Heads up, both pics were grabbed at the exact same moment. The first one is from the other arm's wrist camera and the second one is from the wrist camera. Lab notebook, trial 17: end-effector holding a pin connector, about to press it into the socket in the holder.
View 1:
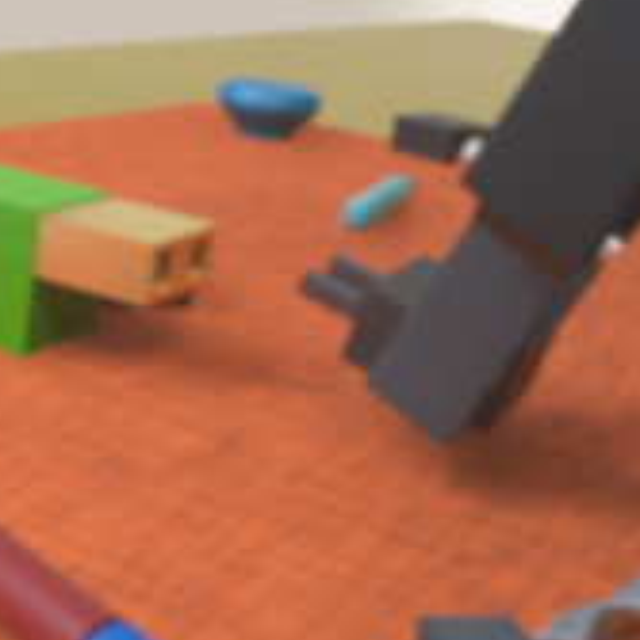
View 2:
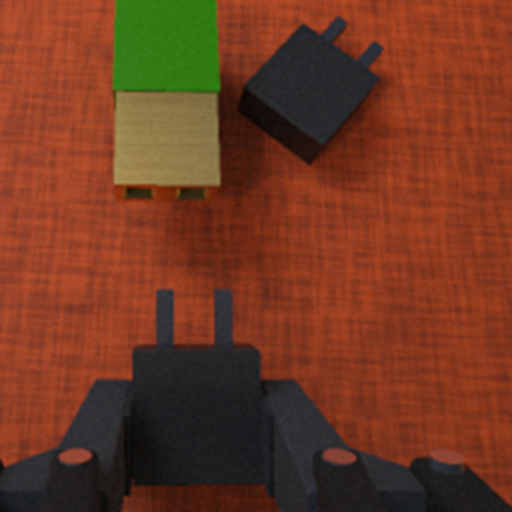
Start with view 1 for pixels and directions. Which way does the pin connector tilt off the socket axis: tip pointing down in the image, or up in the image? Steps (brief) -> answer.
Tip at (318, 272)
30 mm back along its center line: (483, 354)
If it were straight, that would be at (494, 317)
The difference has a component of 38.0 px down in the image
At about 6.34 px/mm, that's 38.0 / 6.34 = 6.0 mm
Its back end leans asin(6.0 / 30) = 12° that way, so its tip points up in the image
Answer: up
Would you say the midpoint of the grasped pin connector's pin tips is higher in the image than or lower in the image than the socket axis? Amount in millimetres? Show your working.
Tip at (318, 272), socket at (183, 264)
Gap along the axis ≈ 22.3 mm
Pushed straight in, it lands at (200, 241)
Its miss has a component of 25.9 px up in the image
Scale that way ≈ 5.78 px/mm
Offset = 25.9 / 5.78 = 4.5 mm
Answer: higher, 4.5 mm
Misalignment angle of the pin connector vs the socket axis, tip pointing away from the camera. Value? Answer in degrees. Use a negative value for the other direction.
-4
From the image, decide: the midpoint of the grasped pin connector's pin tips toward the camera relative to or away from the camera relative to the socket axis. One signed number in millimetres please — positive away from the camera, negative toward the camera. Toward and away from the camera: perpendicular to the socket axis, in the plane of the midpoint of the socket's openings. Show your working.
View 1: tip at (318, 272), socket at (183, 264)
View 2: tip at (193, 289), socket at (166, 193)
Let g be the gap along the axis, d the offset away from view 1's camera, and s the offset downward in view 1
s ≈ -4.5 mm
In view 1 it looks 22.0 mm out along the axis: 0.9 g + 0.43 d = 22.0
In view 2 it looks 5.6 mm across the axis (right is positive): 0.95 d - 0.32 s = 5.6
Solving: g = 22.4 mm, d = 4.4 mm
Answer: 4.4
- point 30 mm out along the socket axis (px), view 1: (345, 307)
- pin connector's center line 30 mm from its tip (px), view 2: (196, 437)
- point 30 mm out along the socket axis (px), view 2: (167, 328)
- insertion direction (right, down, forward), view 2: [0.00, -0.95, 0.30]
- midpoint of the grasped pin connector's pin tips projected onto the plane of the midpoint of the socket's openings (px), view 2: (191, 188)
